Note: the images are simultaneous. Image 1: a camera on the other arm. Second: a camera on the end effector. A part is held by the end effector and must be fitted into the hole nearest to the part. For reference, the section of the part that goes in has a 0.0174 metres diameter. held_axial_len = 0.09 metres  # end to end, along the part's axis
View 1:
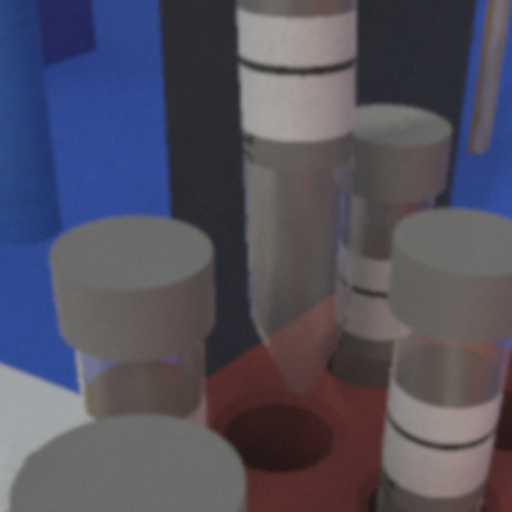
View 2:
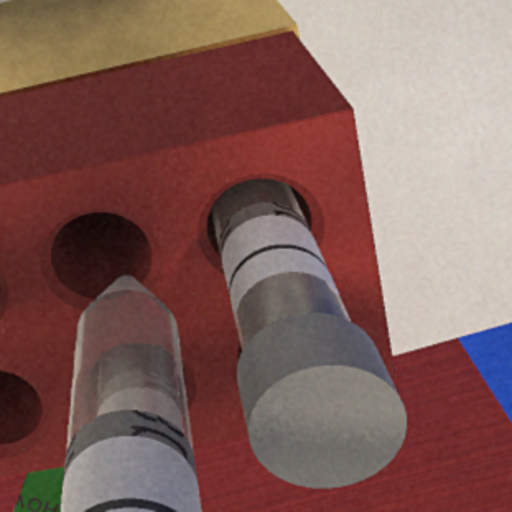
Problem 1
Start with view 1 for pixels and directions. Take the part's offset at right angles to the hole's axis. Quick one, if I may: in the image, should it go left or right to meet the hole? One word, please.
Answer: left
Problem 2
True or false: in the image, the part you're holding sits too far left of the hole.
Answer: False
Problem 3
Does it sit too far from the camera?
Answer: Yes.
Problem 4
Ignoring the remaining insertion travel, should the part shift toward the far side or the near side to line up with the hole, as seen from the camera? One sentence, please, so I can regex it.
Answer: It should shift toward the near side.
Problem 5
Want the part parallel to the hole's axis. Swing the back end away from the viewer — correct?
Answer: no
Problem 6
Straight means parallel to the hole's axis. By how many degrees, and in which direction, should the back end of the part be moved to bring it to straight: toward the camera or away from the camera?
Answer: 3°, toward the camera
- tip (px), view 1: (301, 387)
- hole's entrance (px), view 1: (278, 428)
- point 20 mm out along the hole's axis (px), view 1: (280, 339)
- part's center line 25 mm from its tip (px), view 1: (300, 264)
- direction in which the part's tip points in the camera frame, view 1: [-0.02, 0.85, 0.52]
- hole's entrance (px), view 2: (101, 262)
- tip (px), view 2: (126, 285)
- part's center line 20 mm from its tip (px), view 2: (127, 350)
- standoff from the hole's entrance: 7.5 mm
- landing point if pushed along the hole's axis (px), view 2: (126, 263)
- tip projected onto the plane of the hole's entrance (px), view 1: (300, 419)
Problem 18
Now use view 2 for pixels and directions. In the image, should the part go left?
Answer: Yes
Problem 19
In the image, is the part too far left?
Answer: No
